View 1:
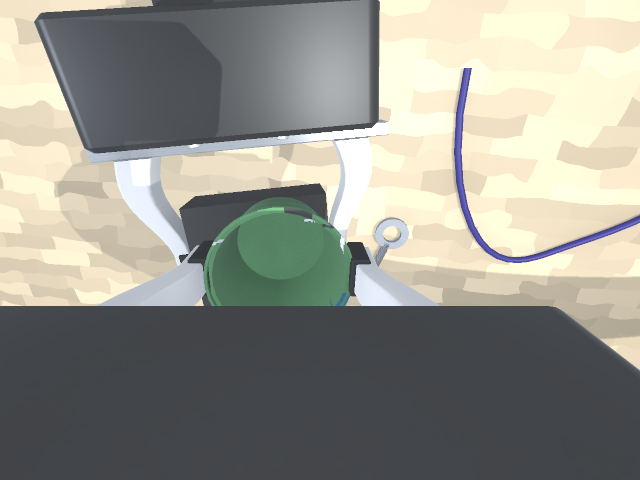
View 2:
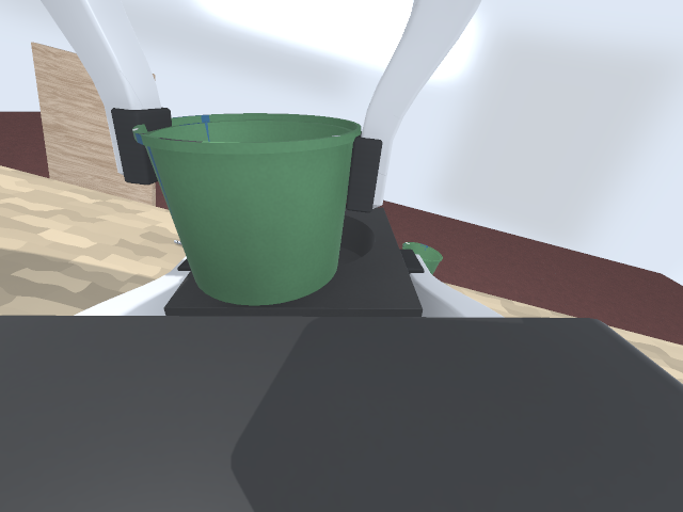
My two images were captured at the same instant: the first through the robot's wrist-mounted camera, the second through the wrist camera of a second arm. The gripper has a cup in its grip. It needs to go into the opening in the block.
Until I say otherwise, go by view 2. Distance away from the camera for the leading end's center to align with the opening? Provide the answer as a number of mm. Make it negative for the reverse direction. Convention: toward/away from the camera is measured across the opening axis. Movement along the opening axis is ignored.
23

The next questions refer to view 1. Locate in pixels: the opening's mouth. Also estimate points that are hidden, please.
(267, 286)

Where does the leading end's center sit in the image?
(281, 240)

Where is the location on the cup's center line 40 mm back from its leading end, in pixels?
(281, 278)

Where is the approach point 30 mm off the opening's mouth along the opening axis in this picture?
(263, 319)

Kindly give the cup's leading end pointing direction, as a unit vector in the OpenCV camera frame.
[-0.12, -0.35, 0.93]

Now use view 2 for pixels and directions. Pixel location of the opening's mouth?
(307, 235)

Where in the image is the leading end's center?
(268, 263)

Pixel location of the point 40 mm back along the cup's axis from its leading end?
(255, 130)

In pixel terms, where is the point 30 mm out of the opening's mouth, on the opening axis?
(305, 156)

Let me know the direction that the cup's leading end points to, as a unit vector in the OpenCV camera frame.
[-0.02, 0.88, 0.48]

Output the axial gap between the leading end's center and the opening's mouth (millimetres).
2 mm

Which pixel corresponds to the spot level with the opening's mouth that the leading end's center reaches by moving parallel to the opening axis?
(269, 267)

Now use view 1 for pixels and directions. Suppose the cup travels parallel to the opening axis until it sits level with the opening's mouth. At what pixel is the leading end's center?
(281, 239)
